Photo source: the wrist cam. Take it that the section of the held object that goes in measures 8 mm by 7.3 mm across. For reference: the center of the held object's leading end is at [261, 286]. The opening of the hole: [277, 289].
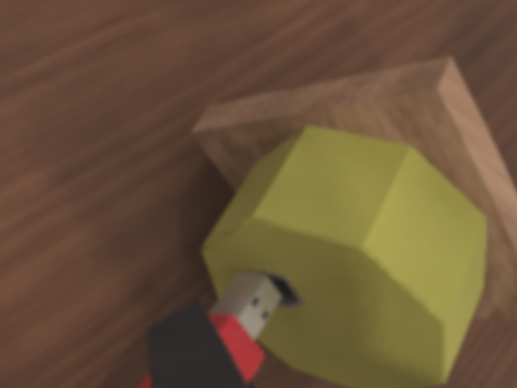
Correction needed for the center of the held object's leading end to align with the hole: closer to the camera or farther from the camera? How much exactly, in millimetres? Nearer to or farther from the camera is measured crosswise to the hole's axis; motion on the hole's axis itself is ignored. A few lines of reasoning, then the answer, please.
Leading end at [261, 286], hole at [277, 289]
Gap along the axis ≈ 2.3 mm
Pushed straight in, it lands at [266, 277]
Its miss has a component of 5.6 px closer to the camera
Scale that way ≈ 2.52 px/mm
Offset = 5.6 / 2.52 = 2.2 mm
=> Farther, 2.2 mm
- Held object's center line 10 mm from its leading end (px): [234, 326]
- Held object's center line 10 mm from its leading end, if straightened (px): [236, 328]
